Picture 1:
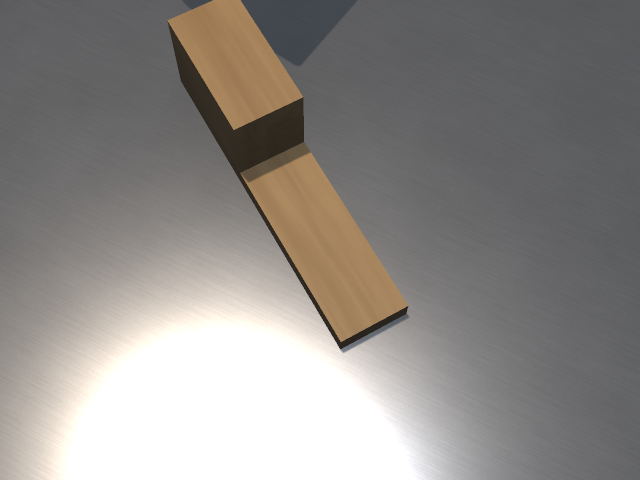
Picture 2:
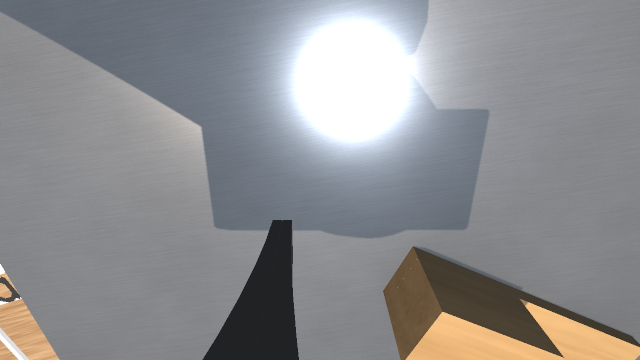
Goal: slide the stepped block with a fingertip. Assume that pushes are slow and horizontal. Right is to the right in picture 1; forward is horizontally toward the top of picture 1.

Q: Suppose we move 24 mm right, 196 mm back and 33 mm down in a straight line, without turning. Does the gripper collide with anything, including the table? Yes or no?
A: Yes
